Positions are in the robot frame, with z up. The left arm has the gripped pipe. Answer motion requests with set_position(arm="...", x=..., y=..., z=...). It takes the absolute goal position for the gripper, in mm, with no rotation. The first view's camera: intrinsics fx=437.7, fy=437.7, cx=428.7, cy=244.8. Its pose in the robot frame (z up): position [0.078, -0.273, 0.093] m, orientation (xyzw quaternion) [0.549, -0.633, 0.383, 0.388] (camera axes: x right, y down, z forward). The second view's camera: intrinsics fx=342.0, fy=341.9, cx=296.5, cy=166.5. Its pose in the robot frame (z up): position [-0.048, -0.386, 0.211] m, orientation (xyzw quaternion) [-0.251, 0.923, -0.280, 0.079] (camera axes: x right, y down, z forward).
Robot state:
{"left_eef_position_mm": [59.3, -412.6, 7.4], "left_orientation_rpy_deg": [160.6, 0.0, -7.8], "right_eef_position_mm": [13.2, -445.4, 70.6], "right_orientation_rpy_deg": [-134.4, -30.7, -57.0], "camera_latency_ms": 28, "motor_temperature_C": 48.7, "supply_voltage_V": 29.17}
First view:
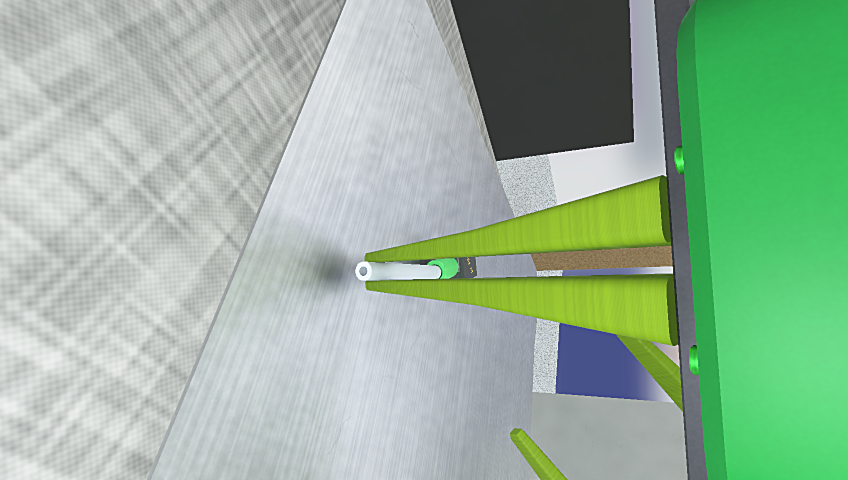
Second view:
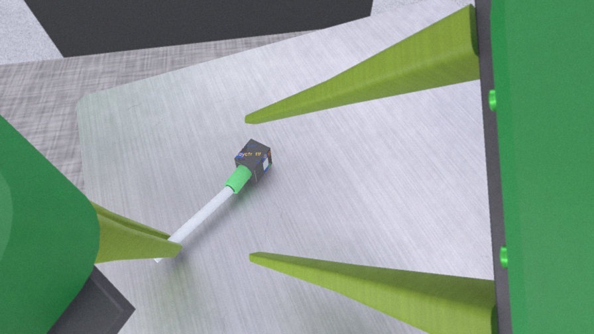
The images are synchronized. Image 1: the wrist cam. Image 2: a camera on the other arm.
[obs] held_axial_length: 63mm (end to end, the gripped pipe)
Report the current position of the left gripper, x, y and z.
[59.3, -412.6, 7.4]
